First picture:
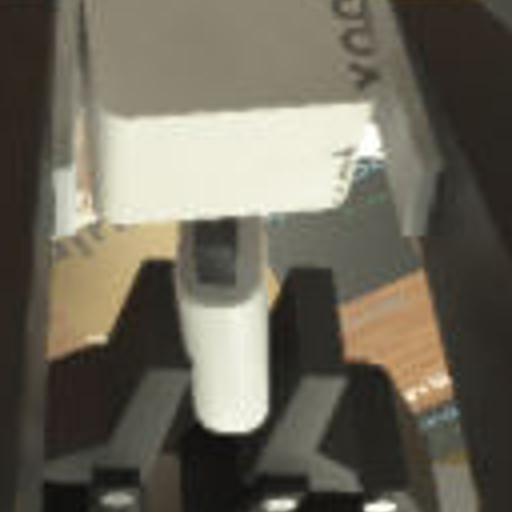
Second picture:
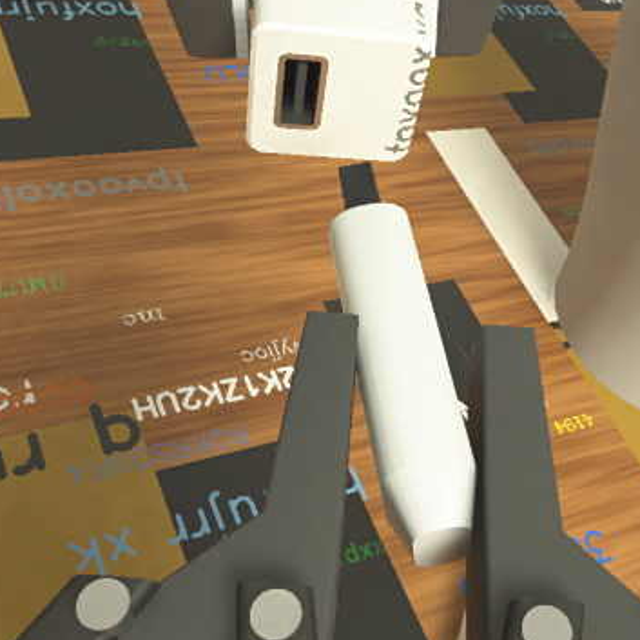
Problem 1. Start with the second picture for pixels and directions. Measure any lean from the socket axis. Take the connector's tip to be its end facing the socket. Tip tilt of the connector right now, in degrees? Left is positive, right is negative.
+8.4°

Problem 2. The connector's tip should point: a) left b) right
b

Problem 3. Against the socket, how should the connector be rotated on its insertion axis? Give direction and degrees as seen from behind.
Clockwise 12.6°

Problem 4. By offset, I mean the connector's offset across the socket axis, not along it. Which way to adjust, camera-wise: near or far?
Near.

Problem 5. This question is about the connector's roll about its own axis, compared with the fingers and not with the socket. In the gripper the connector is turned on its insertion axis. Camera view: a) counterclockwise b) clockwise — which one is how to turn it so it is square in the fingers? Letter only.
b

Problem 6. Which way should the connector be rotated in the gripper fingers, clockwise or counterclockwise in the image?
Clockwise

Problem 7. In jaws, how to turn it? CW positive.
+7.3°

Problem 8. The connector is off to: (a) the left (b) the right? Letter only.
b
